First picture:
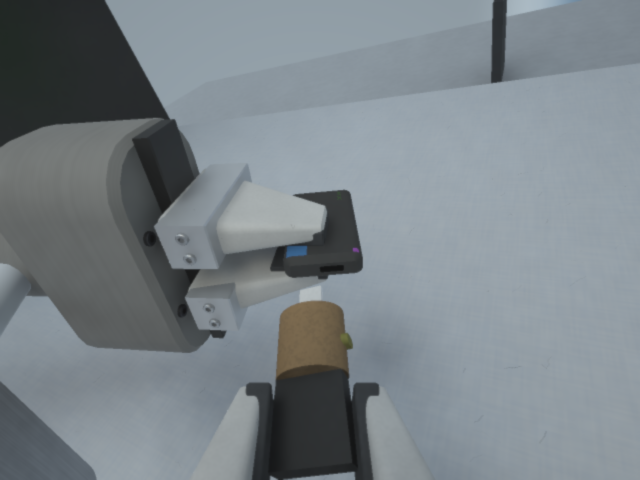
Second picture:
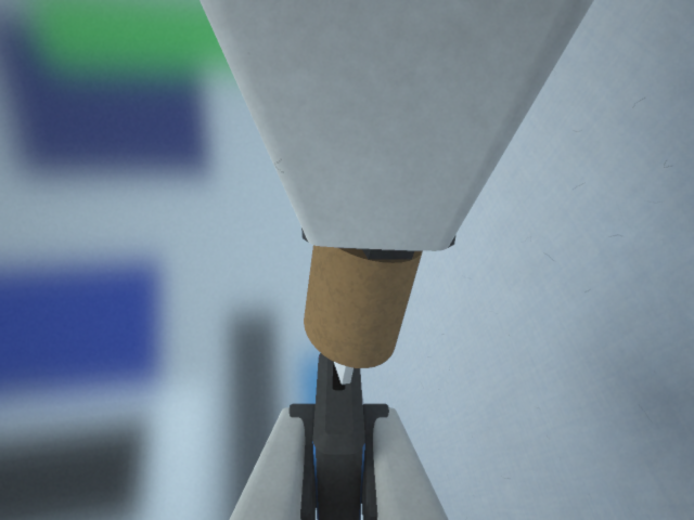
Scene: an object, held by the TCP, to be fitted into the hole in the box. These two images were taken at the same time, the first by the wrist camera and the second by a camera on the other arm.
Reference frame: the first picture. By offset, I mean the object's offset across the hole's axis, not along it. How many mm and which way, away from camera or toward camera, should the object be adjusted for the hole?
0.8 mm toward the camera.
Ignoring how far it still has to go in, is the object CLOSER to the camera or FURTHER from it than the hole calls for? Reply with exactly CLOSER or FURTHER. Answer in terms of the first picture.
FURTHER
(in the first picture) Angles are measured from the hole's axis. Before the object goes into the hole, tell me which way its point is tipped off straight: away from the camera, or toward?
Toward
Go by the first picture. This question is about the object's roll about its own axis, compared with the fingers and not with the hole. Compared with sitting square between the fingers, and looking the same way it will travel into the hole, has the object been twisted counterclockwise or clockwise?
counterclockwise
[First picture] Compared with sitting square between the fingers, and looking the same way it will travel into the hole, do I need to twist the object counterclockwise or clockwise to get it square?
clockwise
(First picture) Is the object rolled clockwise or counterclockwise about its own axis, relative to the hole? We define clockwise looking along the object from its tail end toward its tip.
Counterclockwise
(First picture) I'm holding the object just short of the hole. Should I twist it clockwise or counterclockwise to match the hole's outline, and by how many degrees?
Clockwise, 15 degrees.
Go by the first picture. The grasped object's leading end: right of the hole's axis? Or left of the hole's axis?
Left
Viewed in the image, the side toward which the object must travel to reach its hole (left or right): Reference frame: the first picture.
Right
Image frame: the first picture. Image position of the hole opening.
(331, 268)
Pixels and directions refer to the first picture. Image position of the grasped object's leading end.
(311, 289)
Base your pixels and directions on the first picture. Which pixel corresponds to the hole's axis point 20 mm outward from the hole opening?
(335, 313)
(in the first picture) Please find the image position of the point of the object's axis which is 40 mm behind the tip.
(312, 425)
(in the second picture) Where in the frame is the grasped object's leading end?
(340, 369)
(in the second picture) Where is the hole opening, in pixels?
(338, 375)
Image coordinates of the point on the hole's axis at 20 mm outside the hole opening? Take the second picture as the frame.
(338, 298)
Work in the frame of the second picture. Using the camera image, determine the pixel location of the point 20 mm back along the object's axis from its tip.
(358, 280)
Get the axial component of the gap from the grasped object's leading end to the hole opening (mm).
8.9 mm
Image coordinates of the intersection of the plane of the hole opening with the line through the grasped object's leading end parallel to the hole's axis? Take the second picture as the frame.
(340, 402)
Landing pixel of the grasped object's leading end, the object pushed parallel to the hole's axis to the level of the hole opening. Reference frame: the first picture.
(311, 271)
